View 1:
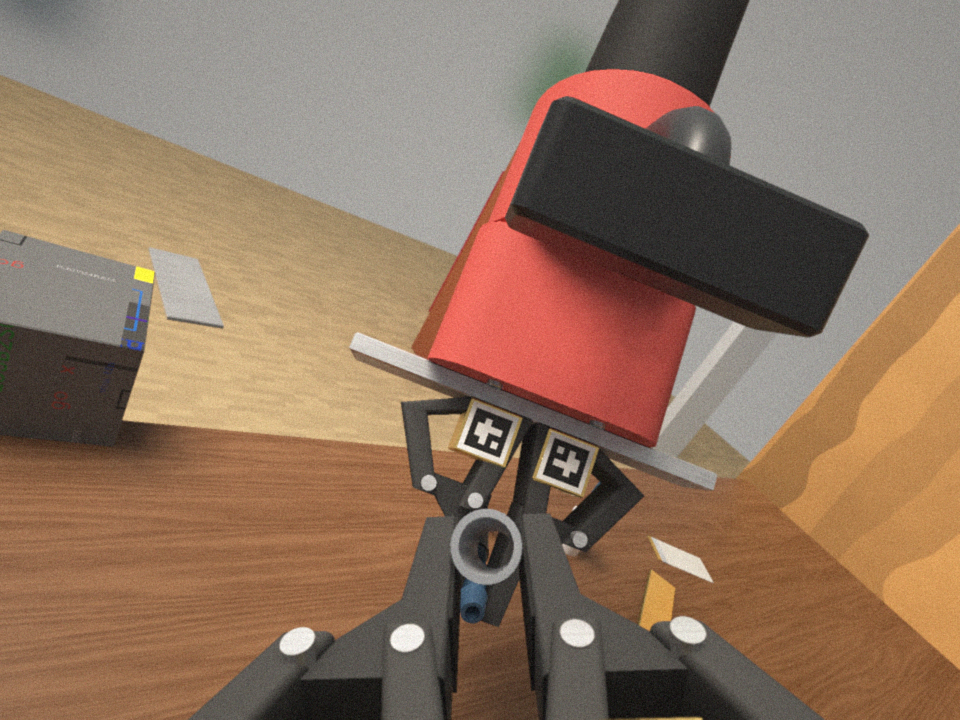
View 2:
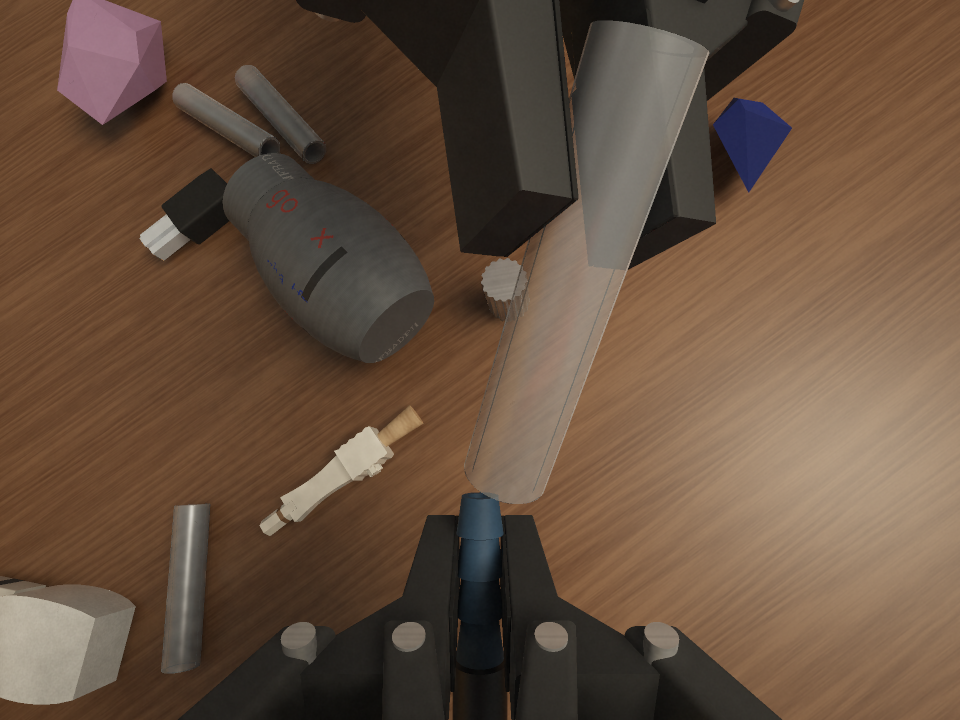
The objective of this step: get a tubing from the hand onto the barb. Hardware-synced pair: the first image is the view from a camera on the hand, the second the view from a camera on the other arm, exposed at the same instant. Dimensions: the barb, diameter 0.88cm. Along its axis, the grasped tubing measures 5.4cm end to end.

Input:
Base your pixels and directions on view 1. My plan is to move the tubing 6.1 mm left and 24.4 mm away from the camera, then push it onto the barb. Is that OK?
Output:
No. Tilt the tubing's tail end 3 degrees right and 32 degrees away from the camera, pivoting on its leading end. Then make that move, and slide it straight on.
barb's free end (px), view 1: (472, 613)
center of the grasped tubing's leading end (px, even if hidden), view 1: (494, 549)
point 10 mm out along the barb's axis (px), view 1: (471, 638)
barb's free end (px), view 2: (479, 495)
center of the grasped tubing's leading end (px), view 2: (504, 476)
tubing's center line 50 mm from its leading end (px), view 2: (632, 87)
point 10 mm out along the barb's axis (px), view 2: (479, 441)
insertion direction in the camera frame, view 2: [0.00, 1.00, -0.06]
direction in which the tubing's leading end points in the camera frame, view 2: [-0.24, 0.88, 0.42]
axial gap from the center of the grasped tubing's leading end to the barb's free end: 7.4 mm
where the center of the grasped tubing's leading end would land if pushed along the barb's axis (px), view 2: (504, 530)
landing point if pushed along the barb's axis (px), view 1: (494, 534)
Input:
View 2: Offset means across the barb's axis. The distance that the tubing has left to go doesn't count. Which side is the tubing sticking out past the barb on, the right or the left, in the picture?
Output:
right
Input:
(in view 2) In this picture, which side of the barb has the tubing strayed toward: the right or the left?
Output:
It has strayed toward the right.
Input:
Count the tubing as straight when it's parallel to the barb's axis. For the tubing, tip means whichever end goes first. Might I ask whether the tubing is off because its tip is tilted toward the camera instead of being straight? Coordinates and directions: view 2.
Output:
No
